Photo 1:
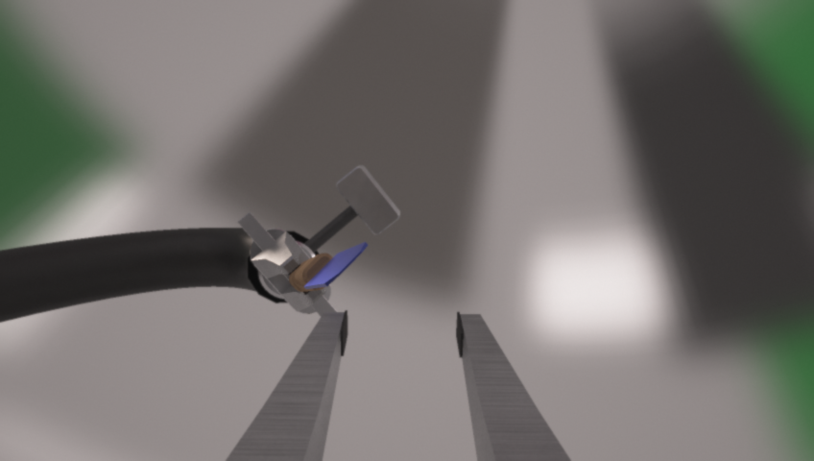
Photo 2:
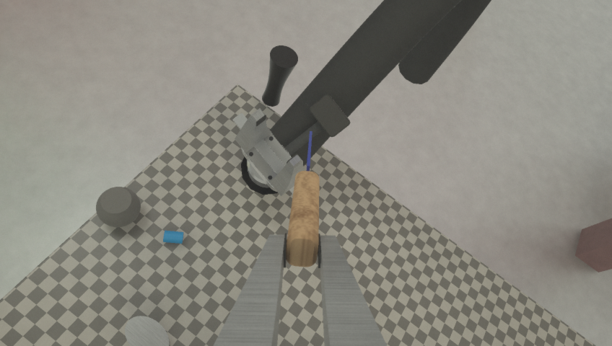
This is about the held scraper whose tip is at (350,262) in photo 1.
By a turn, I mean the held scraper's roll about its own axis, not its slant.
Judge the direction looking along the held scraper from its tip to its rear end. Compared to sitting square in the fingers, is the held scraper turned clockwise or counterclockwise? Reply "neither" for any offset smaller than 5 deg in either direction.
neither
